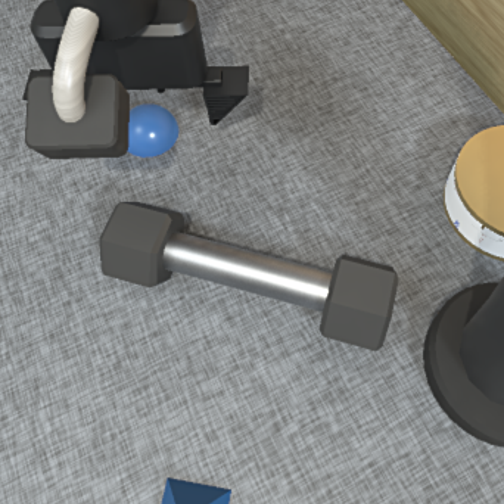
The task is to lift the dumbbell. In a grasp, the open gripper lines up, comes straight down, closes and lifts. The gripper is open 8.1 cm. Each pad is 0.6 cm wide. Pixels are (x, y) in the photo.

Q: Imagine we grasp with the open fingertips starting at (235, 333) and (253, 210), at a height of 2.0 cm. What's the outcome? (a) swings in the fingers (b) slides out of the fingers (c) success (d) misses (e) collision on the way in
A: c
